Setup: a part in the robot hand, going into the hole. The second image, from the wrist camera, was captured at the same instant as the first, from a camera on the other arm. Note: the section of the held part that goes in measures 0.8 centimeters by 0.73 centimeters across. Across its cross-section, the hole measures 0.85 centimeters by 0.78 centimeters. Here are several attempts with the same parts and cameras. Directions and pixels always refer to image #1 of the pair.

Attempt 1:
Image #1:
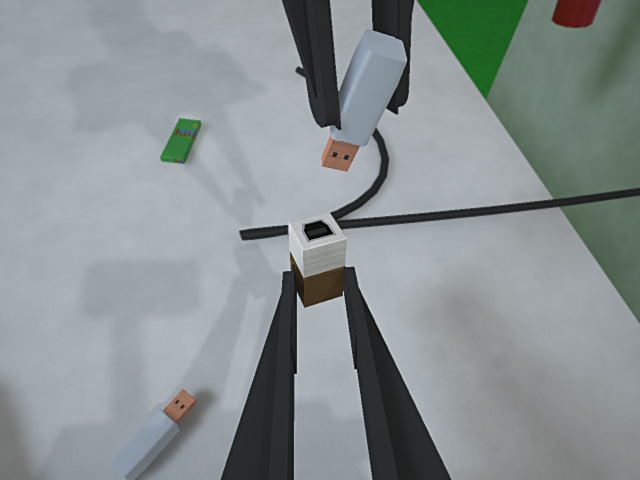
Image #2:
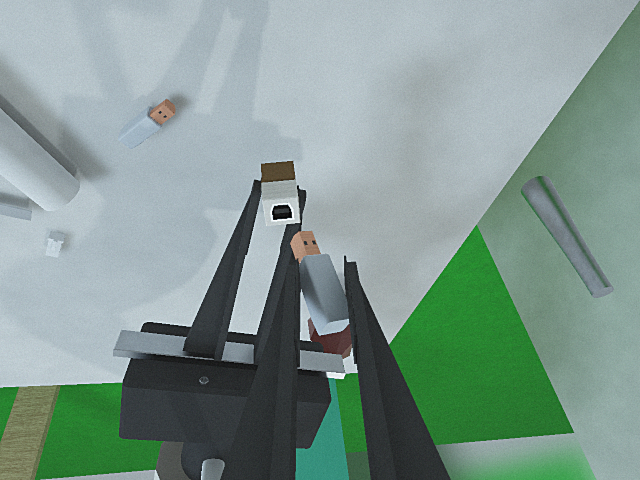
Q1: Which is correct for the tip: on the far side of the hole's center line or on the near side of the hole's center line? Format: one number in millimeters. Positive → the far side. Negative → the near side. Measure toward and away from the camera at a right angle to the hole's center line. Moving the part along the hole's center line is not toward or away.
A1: +7
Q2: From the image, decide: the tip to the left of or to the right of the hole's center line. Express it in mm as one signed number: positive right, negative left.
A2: +5
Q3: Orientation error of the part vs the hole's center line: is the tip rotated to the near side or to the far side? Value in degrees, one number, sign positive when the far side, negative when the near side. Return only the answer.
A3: +10.5
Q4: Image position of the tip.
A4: x=334, y=161
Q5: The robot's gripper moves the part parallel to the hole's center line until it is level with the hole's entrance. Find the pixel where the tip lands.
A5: x=331, y=216
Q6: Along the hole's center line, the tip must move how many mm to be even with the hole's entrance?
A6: 22 mm

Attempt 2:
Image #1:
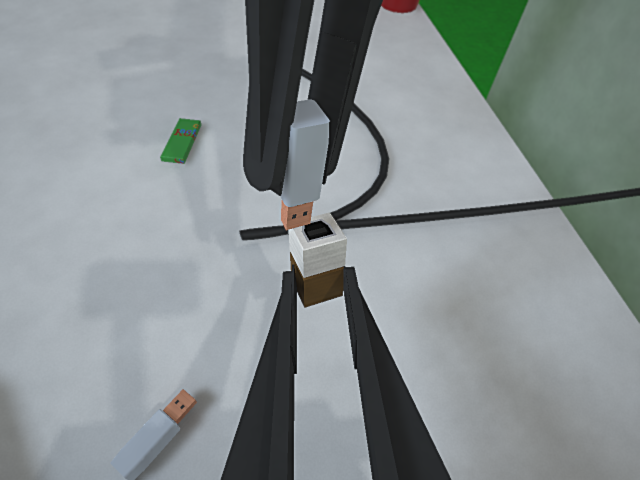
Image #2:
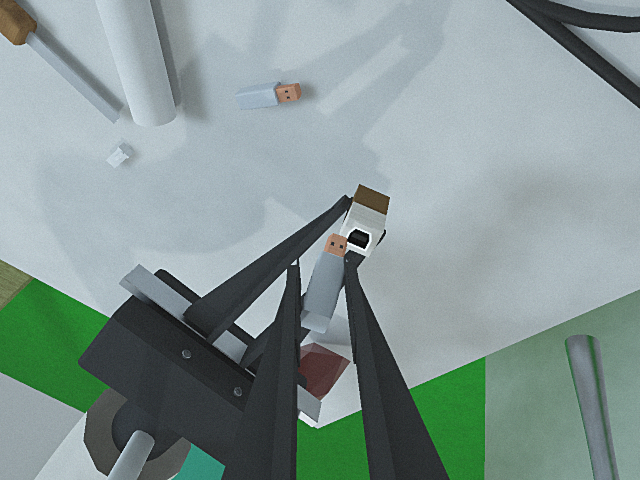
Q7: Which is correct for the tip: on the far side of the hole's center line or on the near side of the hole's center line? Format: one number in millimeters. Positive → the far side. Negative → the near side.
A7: -3
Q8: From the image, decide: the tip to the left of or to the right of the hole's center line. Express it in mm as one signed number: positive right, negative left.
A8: -7
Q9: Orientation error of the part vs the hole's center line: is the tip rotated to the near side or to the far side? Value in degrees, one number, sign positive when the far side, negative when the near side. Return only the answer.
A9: +8.1
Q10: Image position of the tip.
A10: x=293, y=219
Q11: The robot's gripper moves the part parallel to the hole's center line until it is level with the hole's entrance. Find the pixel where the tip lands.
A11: x=294, y=235
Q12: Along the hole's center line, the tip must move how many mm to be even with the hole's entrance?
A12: 7 mm

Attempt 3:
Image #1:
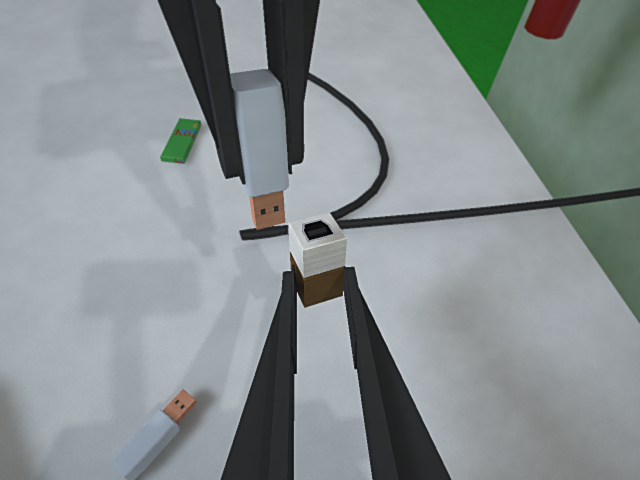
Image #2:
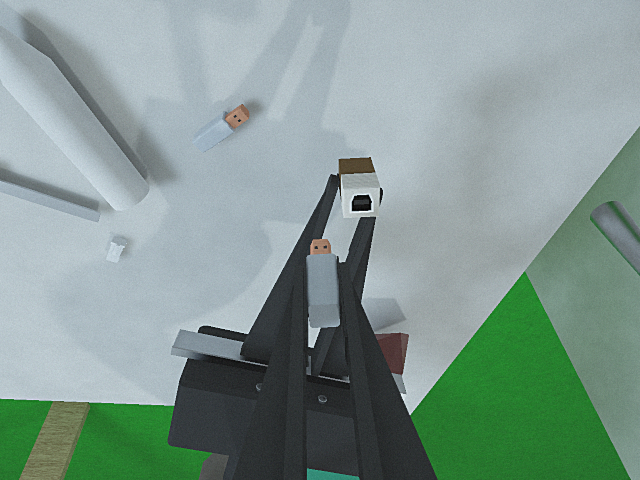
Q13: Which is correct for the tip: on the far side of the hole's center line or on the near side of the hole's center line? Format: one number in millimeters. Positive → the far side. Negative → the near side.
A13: -14
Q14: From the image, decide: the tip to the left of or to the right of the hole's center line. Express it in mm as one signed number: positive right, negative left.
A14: -15
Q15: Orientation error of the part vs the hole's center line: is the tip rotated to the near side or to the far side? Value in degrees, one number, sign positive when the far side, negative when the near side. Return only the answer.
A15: -0.4
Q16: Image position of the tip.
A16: x=267, y=218
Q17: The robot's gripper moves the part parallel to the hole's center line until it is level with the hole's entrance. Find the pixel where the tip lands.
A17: x=271, y=262
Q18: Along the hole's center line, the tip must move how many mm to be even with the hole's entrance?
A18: 17 mm

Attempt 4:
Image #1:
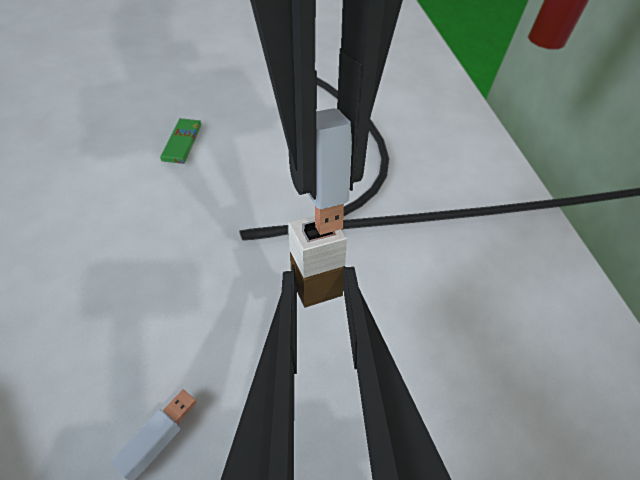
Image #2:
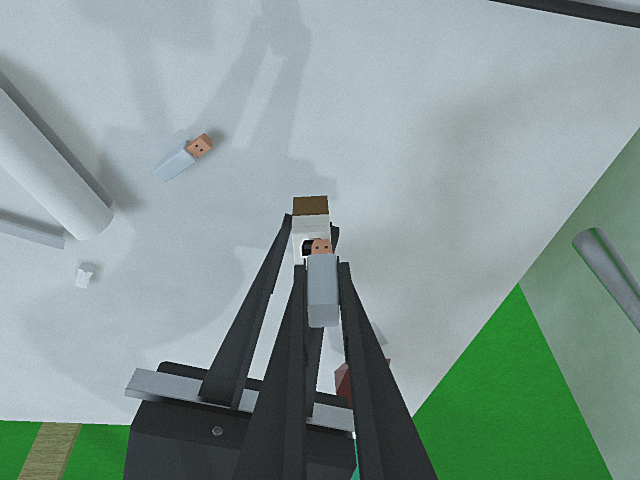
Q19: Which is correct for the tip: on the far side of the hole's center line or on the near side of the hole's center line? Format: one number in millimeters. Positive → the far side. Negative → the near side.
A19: +2
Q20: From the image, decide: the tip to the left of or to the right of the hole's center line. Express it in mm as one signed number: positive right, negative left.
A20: +3
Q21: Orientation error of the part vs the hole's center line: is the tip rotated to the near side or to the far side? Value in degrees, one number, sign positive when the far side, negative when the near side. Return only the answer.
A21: +0.1
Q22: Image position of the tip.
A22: x=327, y=225
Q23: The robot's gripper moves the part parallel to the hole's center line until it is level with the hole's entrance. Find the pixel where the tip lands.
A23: x=327, y=226
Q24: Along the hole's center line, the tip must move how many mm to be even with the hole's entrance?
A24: 0 mm

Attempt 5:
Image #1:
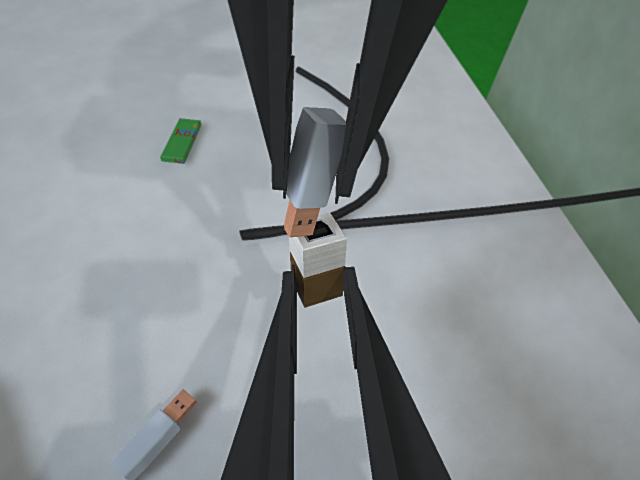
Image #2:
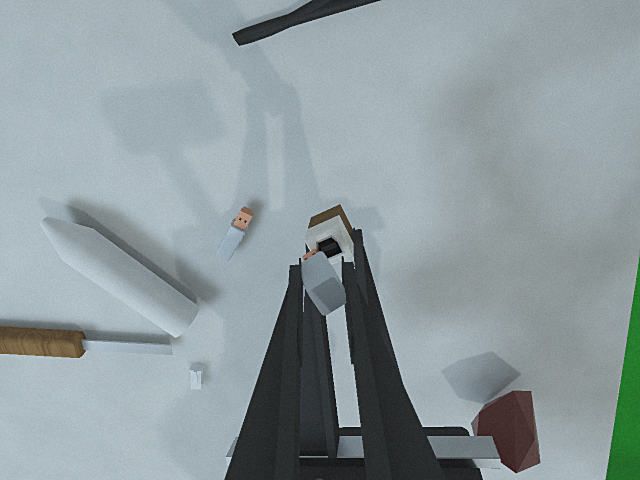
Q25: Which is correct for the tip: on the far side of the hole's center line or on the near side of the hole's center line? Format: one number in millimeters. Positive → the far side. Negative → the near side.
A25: -3
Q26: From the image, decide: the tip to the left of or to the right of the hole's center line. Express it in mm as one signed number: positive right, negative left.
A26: -7
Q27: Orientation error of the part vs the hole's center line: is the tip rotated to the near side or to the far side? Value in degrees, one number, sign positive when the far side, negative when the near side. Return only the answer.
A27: -5.0
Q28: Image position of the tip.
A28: x=296, y=229
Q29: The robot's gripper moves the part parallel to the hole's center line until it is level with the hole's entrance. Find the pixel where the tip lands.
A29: x=296, y=236
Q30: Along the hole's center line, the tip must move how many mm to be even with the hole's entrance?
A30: 3 mm

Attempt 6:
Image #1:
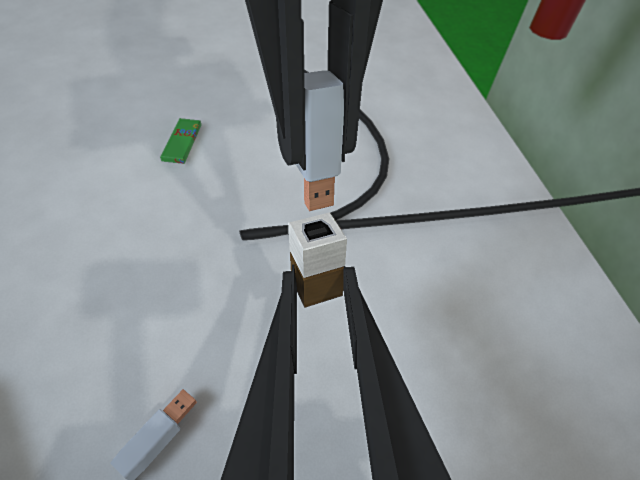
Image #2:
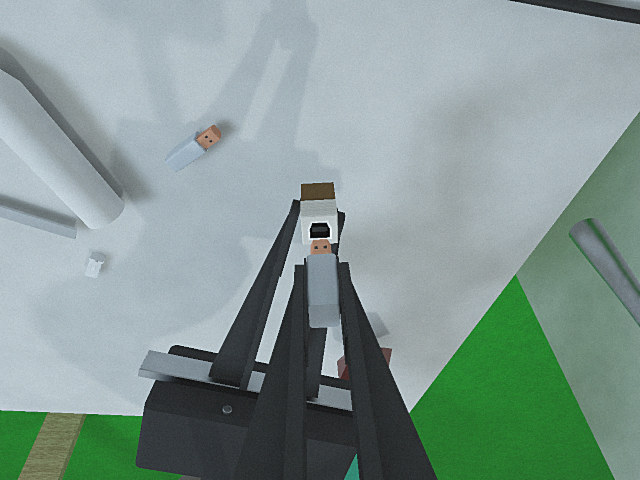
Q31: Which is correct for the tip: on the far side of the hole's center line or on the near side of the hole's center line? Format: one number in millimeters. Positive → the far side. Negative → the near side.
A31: 0
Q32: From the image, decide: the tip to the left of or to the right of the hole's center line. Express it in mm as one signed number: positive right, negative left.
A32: 0
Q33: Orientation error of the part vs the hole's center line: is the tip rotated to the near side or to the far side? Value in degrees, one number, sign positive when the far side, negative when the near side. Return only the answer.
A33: 0.0
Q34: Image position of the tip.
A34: x=317, y=202
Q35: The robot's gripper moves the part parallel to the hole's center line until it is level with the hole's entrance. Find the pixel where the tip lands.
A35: x=317, y=229
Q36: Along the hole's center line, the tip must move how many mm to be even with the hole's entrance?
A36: 11 mm
